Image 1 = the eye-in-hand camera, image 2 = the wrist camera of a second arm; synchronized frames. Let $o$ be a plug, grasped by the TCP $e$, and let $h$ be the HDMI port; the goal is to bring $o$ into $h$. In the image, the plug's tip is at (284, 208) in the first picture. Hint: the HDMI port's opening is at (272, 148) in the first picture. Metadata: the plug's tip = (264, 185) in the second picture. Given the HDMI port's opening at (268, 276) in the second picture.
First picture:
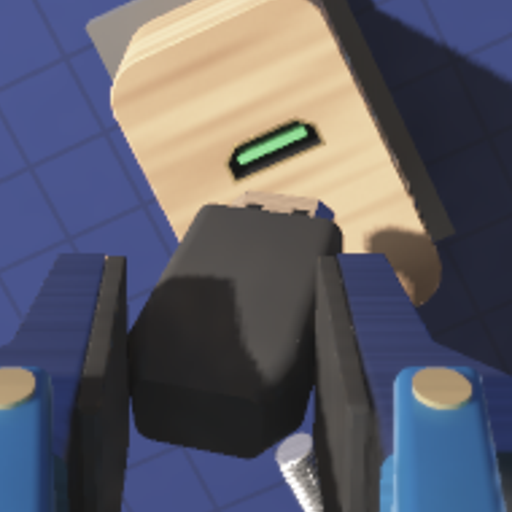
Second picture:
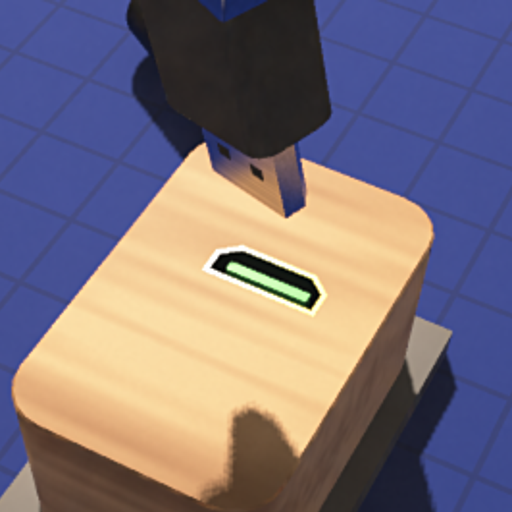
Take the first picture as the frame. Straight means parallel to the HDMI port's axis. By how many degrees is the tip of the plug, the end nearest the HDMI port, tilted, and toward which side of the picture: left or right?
14.9° to the right
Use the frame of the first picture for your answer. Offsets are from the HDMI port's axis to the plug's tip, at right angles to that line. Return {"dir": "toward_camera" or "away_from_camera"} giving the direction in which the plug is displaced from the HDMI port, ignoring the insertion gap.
{"dir": "away_from_camera"}
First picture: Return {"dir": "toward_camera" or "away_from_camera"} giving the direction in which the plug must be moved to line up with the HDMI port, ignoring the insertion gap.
{"dir": "toward_camera"}
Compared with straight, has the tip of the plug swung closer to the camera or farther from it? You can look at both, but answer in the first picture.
closer
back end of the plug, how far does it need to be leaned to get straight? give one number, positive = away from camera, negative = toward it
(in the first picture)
-5.0°
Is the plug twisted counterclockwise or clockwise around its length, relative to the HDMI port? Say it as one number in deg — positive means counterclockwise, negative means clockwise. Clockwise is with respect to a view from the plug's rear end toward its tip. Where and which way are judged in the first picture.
-25.7
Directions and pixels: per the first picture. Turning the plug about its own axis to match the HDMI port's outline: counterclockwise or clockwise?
Counterclockwise
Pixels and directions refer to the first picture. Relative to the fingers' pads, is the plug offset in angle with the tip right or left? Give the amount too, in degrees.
Right, 15.8 deg
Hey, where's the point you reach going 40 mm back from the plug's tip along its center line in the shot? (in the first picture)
(199, 412)
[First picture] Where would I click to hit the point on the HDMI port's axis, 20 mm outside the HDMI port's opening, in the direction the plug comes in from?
(276, 202)
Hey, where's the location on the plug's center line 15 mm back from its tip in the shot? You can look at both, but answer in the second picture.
(235, 55)
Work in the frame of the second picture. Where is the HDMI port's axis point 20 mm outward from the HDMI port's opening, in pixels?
(276, 145)
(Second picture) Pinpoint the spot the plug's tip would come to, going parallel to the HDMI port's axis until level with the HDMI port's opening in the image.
(258, 290)
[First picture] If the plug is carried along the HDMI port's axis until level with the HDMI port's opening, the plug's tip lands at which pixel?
(279, 162)
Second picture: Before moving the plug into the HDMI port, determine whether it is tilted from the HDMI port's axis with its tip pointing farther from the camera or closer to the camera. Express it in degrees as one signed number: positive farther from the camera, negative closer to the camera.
-7.2
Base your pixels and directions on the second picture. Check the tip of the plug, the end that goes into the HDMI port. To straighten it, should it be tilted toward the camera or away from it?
Away from it
